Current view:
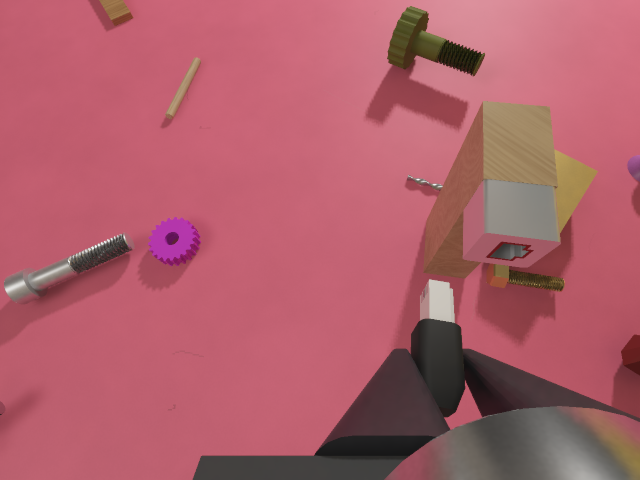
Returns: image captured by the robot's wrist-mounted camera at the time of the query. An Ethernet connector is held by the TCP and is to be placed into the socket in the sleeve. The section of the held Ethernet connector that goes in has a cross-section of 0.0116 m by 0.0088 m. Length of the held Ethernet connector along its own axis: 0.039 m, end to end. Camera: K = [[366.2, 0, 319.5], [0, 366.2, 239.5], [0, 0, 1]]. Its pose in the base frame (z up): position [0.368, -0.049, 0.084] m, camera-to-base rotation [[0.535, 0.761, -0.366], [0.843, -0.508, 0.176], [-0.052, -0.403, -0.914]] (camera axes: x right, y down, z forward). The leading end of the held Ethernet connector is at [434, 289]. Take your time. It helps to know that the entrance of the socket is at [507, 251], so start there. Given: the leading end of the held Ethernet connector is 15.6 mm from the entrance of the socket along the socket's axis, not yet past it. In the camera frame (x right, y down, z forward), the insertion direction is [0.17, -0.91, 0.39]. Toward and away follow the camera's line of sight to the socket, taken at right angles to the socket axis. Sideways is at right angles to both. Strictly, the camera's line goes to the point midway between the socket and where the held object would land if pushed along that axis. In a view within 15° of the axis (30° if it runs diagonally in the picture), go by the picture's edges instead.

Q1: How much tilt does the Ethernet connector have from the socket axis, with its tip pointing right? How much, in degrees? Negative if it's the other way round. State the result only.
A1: -4
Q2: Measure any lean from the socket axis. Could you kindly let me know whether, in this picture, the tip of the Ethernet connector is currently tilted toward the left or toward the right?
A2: The tip is tilted toward the left.
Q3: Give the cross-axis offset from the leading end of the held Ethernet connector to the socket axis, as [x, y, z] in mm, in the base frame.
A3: [15.3, 17.0, 4.3]
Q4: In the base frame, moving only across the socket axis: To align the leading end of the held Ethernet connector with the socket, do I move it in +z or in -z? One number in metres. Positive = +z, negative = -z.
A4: 0.004
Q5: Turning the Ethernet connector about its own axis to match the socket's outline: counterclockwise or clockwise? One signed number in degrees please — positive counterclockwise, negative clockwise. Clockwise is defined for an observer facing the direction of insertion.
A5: 3
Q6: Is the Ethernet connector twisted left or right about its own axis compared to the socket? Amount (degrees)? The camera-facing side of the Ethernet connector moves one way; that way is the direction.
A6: Right, 3 degrees
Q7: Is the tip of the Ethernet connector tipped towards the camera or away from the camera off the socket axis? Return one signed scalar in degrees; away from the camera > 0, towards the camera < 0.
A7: 13
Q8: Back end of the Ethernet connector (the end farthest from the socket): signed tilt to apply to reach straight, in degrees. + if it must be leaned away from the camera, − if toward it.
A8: 13°
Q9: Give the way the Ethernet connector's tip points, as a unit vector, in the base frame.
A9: [-0.73, 0.64, -0.24]
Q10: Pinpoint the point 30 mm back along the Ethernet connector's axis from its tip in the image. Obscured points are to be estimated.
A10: [436, 377]
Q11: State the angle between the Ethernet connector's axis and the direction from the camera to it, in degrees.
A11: 59 degrees
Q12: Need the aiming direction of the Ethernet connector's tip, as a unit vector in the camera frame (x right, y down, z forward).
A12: [0.17, -0.78, 0.60]
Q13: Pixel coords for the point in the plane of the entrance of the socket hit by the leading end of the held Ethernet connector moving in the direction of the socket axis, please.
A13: [436, 247]
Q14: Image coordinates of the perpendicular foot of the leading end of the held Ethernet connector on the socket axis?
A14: [508, 295]
